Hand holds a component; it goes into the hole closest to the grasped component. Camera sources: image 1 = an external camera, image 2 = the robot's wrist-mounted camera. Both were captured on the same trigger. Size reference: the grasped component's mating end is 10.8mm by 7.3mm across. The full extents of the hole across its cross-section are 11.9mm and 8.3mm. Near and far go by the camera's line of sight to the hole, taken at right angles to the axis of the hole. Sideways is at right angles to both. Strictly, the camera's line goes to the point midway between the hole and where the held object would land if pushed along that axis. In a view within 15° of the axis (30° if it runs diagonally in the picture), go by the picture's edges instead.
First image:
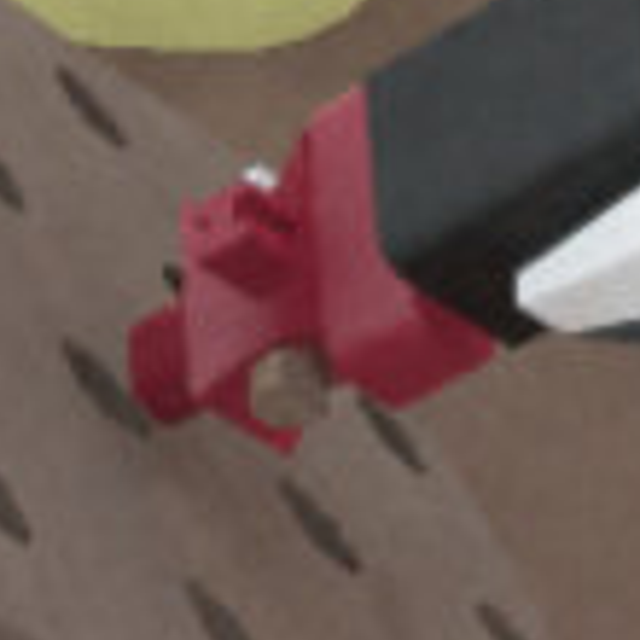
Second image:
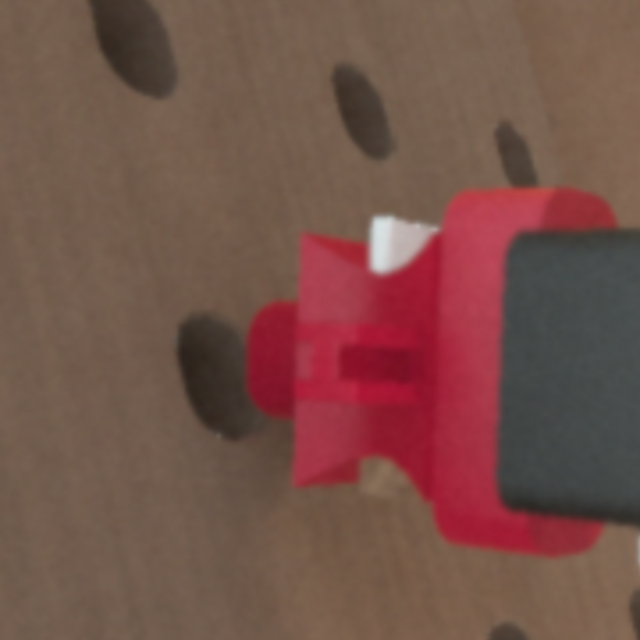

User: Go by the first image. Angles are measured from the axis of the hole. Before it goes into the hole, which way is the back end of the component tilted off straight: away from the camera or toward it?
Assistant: The back end is tilted 17.8° toward the camera.

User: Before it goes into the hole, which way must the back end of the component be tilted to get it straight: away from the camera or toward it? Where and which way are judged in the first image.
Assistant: The back end must be tilted 17.8° away from the camera.

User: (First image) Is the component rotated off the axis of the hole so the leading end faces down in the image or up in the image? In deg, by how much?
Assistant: 12.9° up

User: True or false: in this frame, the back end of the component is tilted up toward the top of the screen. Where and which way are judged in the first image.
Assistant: False

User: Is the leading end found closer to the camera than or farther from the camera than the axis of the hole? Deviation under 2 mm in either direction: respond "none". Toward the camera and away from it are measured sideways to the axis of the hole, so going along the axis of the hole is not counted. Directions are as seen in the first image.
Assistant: farther

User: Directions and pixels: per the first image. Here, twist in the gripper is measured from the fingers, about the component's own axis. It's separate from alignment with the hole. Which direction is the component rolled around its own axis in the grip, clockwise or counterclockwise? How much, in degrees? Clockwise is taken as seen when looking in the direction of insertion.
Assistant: 0.0°

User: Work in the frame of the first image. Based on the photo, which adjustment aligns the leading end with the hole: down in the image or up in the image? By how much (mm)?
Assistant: 2.1 mm up

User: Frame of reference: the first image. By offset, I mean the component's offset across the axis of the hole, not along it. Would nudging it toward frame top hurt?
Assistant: No

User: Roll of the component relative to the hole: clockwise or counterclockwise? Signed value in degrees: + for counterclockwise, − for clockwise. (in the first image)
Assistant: 0.0

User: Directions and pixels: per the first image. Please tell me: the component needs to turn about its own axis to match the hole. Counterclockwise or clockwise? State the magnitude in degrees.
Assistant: 0.0°
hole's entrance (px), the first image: (105, 389)
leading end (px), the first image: (154, 375)
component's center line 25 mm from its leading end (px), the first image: (370, 252)
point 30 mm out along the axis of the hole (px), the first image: (343, 151)
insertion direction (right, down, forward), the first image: [-0.67, 0.64, 0.38]
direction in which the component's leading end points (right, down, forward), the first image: [-0.71, 0.35, 0.61]
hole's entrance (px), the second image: (223, 376)
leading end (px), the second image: (277, 359)
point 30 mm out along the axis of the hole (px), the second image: (478, 253)
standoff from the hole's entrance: 3.4 mm
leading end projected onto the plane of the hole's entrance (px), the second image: (251, 371)
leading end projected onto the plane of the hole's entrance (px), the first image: (128, 401)
